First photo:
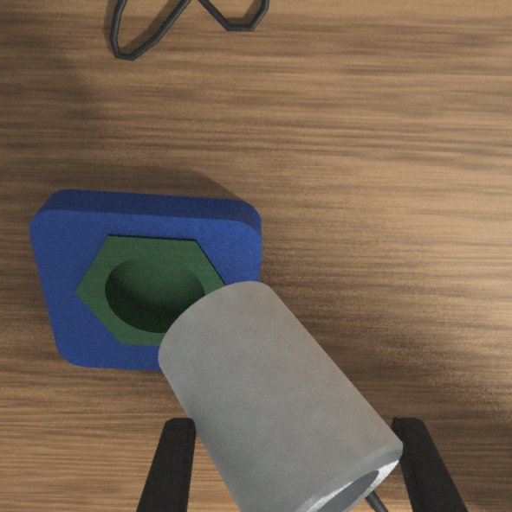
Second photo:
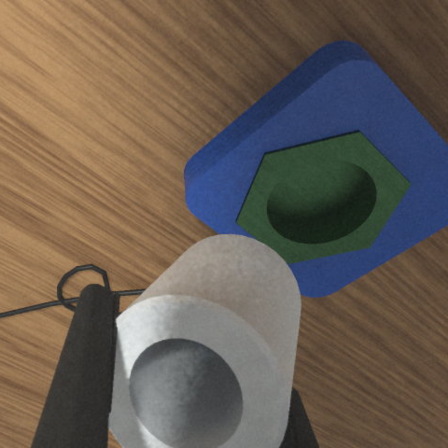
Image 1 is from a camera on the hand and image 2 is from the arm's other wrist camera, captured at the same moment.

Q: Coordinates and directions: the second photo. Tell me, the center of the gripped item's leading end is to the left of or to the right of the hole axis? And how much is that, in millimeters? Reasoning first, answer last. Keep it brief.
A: Leading end at x=232, y=299, hole at x=321, y=204
Gap along the axis ≈ 45.6 mm
Pushed straight in, it lands at x=218, y=203
Its miss has a component of 99.1 px left
Scale that way ≈ 2.72 px/mm
Offset = 99.1 / 2.72 = 36.4 mm
Answer: 36.4 mm left

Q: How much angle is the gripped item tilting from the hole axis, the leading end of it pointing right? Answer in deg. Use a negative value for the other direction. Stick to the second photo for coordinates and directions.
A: +8

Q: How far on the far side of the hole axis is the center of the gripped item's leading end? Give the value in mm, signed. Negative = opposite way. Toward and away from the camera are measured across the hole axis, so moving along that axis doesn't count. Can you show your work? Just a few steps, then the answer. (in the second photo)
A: The second photo: leading end at x=232, y=299, hole at x=321, y=204
The first photo: leading end at x=220, y=332, hole at x=155, y=296
Let g be the gap along the axis, d the offset away from the second photo's camera, and s the offset to the right in the second photo
s ≈ -36.4 mm
In the second photo it looks 17.7 mm out along the axis: 0.67 g + 0.73 d + 0.1 s = 17.7
In the first photo it looks 21.1 mm across the axis (right is positive): -0.97 d - 0.23 s = 21.1
Solving: g = 46.1 mm, d = -13.1 mm
Answer: -13.1

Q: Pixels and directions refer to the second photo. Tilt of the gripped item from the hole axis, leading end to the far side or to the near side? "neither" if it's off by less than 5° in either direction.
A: far side
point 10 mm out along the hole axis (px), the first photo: x=151, y=313
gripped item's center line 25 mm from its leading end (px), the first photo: x=266, y=398
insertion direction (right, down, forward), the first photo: [0.00, -0.57, 0.82]
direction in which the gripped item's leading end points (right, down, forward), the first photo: [-0.53, -0.61, 0.58]
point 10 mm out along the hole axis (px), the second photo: x=328, y=222
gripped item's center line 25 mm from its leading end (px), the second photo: x=215, y=332
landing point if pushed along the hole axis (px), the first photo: x=228, y=247

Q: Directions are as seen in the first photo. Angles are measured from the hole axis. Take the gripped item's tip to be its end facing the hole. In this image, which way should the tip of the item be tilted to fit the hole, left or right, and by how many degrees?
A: Right, 34 degrees

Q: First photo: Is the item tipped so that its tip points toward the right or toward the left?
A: Its tip points toward the left.
